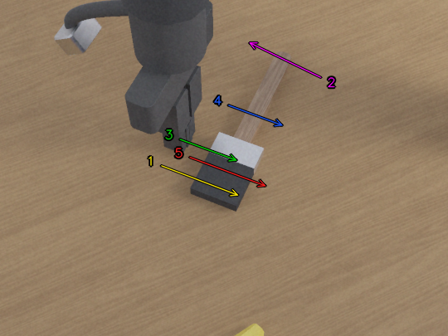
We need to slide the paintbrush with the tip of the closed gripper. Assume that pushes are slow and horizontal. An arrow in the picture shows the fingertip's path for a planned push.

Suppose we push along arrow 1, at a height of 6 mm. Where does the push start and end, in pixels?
From [161, 165] to [237, 194]

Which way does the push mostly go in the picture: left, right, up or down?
right

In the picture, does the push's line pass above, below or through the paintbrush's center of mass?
Below it

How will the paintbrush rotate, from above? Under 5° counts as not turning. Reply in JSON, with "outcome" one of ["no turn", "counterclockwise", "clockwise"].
{"outcome": "counterclockwise"}
